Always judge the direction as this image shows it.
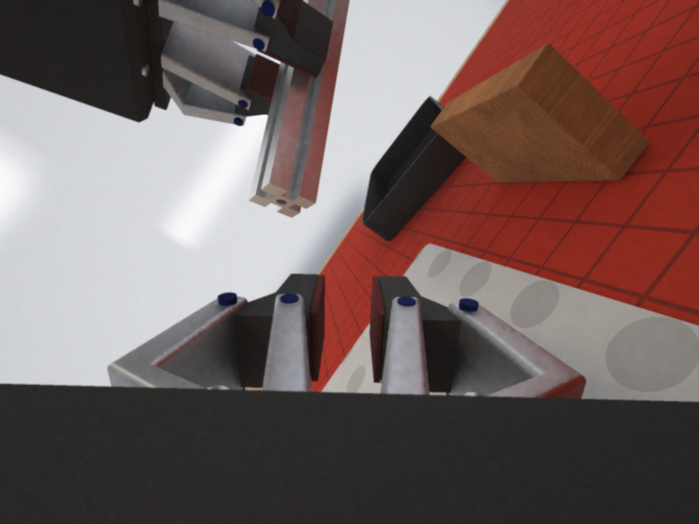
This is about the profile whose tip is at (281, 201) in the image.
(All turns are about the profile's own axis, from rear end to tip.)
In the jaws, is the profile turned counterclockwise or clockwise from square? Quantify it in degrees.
12° clockwise
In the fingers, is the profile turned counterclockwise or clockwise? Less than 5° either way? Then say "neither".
clockwise
